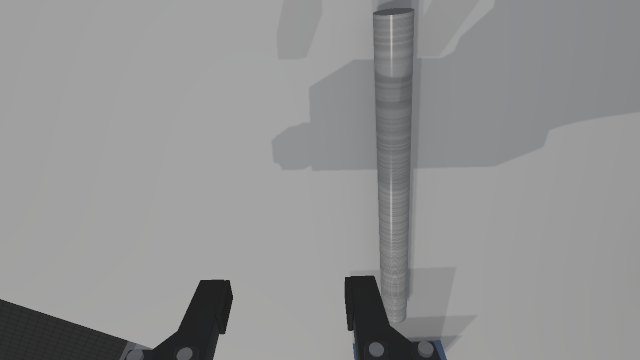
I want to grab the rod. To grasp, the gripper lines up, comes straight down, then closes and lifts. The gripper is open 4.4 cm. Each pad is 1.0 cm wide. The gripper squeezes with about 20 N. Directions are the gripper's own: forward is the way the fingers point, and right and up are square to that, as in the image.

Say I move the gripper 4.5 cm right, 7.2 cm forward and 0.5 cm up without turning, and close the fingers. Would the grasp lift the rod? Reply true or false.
true

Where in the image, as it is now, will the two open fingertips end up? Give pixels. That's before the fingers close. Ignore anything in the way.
(336, 177) and (416, 175)

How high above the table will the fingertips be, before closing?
0.2 cm

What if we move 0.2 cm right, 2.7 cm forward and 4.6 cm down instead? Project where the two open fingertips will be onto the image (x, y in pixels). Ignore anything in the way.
(258, 309) and (343, 307)

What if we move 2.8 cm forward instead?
(242, 241) and (339, 238)

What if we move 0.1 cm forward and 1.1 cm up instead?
(228, 267) and (344, 264)

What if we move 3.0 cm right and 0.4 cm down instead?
(308, 293) and (419, 290)

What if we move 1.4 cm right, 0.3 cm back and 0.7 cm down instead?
(267, 306) and (378, 303)

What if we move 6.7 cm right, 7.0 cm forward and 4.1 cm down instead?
(372, 243) and (443, 241)

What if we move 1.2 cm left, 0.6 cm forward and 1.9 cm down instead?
(212, 310) and (314, 307)
